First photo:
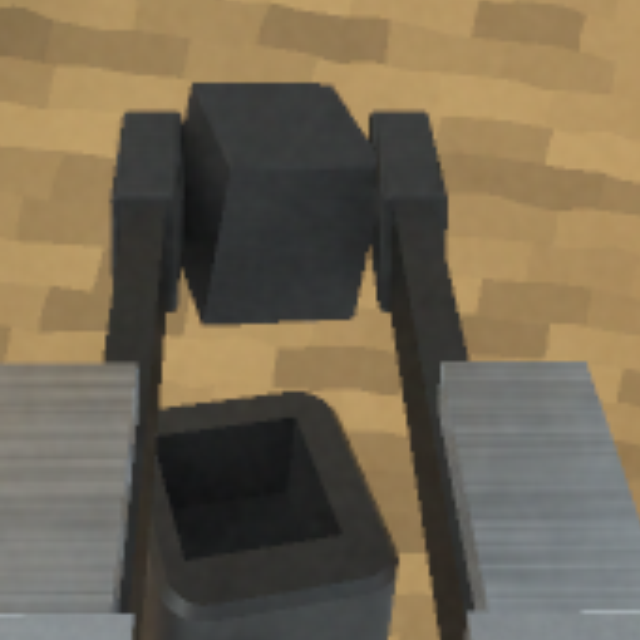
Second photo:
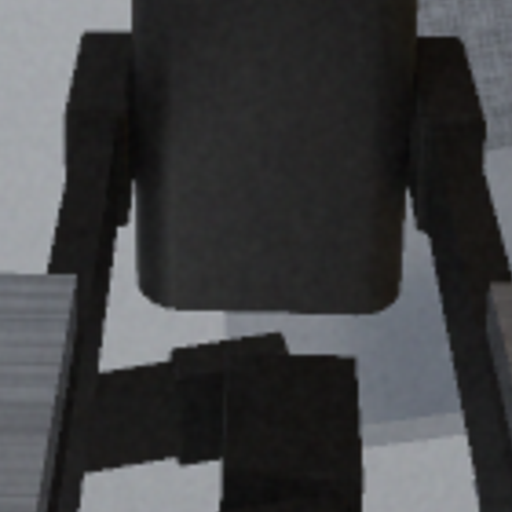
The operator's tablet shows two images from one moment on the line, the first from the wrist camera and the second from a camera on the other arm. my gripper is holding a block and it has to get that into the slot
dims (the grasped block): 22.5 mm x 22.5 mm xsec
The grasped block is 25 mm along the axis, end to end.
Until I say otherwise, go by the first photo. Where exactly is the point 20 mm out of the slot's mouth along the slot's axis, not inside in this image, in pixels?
(255, 372)
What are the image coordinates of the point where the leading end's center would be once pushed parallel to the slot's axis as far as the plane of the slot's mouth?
(237, 466)
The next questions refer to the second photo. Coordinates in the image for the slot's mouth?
(274, 240)
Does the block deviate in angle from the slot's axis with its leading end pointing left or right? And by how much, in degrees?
0°
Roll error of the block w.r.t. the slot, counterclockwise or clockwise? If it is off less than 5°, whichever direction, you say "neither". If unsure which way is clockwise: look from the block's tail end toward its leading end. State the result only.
neither
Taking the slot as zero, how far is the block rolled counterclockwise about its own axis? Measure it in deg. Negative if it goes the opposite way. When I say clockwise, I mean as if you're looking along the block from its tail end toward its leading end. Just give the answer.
1
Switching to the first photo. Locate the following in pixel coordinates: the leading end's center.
(256, 274)
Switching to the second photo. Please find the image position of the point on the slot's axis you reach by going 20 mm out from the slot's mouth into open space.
(272, 341)
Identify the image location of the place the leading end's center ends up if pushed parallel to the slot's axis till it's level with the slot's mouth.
(296, 240)
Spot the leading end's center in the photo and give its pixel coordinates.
(291, 409)
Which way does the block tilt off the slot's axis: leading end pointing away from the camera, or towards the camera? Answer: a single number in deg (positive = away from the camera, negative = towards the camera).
-5
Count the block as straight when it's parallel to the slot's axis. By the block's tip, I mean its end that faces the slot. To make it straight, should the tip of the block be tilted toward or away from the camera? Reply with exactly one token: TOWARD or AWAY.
AWAY
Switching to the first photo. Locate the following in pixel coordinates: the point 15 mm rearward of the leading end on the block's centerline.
(273, 184)
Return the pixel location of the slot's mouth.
(243, 483)
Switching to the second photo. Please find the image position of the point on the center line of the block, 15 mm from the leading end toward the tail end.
(289, 472)
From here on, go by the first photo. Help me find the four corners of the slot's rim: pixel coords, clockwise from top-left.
(151, 436), (295, 416), (342, 534), (184, 560)
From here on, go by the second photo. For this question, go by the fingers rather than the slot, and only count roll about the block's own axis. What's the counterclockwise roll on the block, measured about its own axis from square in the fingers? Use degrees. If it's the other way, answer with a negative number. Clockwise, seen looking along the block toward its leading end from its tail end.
16
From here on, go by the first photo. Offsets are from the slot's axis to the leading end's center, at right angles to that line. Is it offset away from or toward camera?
Away
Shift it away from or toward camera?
Toward
